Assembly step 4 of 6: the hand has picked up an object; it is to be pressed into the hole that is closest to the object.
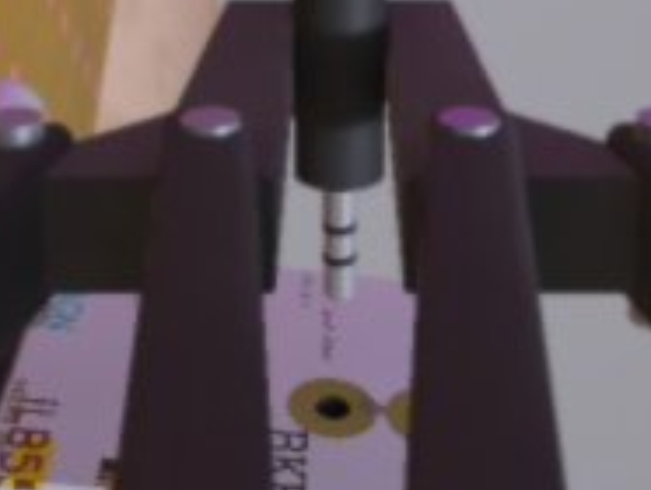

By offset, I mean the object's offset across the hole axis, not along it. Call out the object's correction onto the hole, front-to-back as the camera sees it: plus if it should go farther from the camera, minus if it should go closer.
+1.5 mm

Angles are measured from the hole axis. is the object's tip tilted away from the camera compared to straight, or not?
no

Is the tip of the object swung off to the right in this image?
Yes.

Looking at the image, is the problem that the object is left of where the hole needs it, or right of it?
It's left of it.

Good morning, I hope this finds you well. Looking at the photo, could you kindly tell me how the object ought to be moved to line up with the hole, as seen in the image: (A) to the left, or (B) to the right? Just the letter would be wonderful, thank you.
B

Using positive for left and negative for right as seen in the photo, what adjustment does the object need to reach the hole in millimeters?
-0.8 mm
